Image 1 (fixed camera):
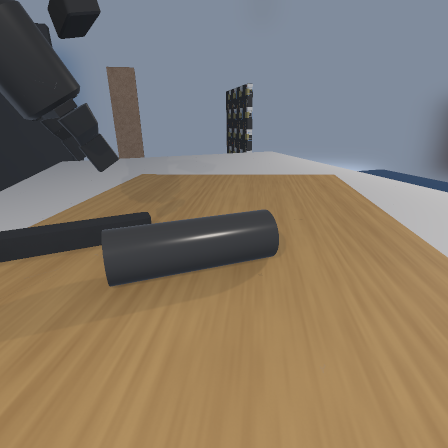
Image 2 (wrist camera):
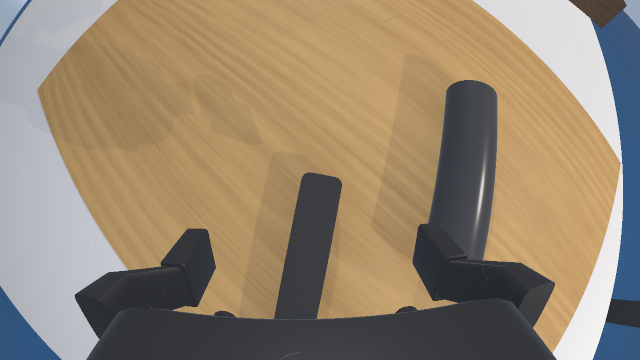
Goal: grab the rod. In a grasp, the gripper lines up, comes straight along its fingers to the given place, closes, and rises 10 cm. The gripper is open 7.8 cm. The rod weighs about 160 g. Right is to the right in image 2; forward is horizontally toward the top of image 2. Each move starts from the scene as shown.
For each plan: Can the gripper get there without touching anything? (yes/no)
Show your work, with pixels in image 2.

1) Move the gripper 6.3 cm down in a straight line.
Path of the gripper's tip: (313, 250) to (313, 245)
Height above the table: 8.1 cm to 1.8 cm
Nothing is in the way.
Answer: yes

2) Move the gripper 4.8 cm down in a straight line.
Path of the gripper's tip: (313, 250) to (313, 246)
Height above the table: 8.1 cm to 3.4 cm
Nothing is in the way.
Answer: yes

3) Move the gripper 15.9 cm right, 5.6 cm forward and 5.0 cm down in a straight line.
Path of the gripper's tip: (313, 250) to (529, 156)
Height above the table: 8.1 cm to 3.2 cm
After 14.2 cm, a finger hits the rod at (461, 180).
Answer: no

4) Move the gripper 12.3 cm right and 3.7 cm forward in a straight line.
Path of the gripper's tip: (313, 250) to (548, 160)
Height above the table: 8.1 cm to 8.1 cm
Nothing is in the way.
Answer: yes
